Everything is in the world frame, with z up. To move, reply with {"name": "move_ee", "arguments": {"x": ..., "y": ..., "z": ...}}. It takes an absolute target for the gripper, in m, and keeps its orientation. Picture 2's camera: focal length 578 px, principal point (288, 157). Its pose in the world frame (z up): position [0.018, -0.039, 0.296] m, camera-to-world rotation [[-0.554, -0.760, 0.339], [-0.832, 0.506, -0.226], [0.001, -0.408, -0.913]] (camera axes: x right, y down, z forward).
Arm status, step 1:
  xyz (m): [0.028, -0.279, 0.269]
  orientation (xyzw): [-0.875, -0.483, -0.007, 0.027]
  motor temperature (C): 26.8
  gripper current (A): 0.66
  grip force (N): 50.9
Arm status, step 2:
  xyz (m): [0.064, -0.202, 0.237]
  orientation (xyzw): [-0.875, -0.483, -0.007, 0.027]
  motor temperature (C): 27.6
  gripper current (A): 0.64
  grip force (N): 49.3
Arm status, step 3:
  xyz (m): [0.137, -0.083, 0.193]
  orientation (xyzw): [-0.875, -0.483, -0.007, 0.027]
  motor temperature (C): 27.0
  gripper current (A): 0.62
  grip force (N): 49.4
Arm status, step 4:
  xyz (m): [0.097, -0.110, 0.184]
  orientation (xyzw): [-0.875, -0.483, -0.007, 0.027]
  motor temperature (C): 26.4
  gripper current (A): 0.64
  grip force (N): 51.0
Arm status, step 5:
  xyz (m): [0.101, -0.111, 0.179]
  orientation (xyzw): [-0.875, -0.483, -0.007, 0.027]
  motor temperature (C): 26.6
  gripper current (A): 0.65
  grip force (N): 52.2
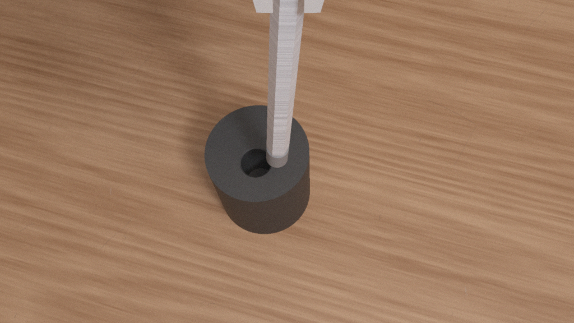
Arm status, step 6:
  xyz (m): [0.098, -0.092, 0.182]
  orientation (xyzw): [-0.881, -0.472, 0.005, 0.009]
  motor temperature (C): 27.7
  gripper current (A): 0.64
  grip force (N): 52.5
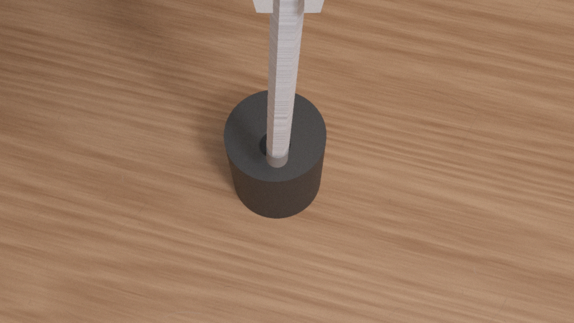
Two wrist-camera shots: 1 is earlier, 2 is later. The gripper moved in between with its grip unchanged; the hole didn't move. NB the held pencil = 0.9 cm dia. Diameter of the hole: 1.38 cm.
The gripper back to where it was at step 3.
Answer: {"name": "move_ee", "arguments": {"x": 0.137, "y": -0.083, "z": 0.193}}

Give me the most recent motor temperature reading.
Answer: 27.7 C

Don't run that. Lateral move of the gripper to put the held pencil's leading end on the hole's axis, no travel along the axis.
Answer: {"name": "move_ee", "arguments": {"x": 0.113, "y": -0.100, "z": 0.182}}
